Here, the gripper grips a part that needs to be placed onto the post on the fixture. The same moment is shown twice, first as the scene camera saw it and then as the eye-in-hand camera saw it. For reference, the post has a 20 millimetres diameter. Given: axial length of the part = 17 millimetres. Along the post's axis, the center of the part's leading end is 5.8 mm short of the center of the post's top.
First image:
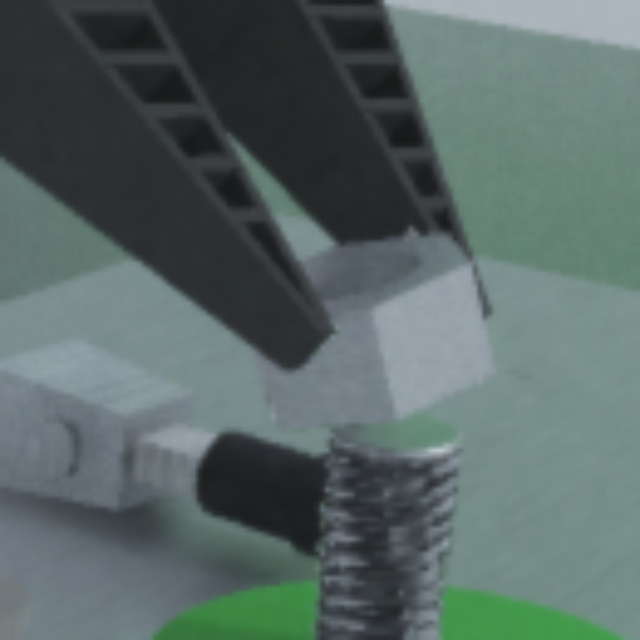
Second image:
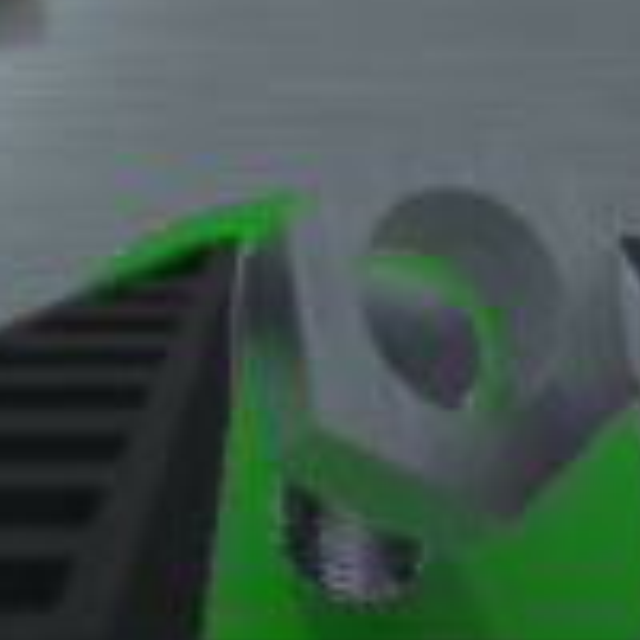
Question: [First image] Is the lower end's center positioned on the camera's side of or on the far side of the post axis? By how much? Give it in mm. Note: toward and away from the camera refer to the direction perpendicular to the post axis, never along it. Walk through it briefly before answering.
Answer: The first image: lower end at (377, 385), post at (395, 429)
The second image: lower end at (403, 349), post at (395, 345)
Let g be the gap along the axis, d the offset away from the first image's camera, and s the offset to the right in the first image
s ≈ -3.2 mm
In the first image it looks 6.1 mm out along the axis: 0.95 g + 0.31 d = 6.1
In the second image it looks -0.2 mm out along the axis: 0.53 g - 0.63 d + 0.57 s = -0.2
Solving: g = 5.7 mm, d = 2.2 mm
So: far side, 2.2 mm
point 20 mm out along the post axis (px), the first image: (408, 297)
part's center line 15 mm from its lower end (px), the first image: (354, 289)
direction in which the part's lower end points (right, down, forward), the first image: [0.24, 0.91, 0.33]
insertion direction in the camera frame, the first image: [-0.06, 0.94, 0.35]
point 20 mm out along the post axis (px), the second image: (424, 230)
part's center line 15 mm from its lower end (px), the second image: (457, 302)
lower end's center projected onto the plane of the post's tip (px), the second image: (395, 380)
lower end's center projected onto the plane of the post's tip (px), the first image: (374, 423)
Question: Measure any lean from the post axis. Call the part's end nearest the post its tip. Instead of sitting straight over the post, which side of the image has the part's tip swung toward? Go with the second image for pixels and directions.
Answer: Left
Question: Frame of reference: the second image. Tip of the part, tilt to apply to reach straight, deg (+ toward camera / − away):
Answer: 11°
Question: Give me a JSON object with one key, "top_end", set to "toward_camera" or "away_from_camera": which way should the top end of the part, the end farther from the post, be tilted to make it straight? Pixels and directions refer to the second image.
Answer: {"top_end": "away_from_camera"}
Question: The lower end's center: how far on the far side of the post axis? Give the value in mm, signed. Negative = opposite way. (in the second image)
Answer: -3.8
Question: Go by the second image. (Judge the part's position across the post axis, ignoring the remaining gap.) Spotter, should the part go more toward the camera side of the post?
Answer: No
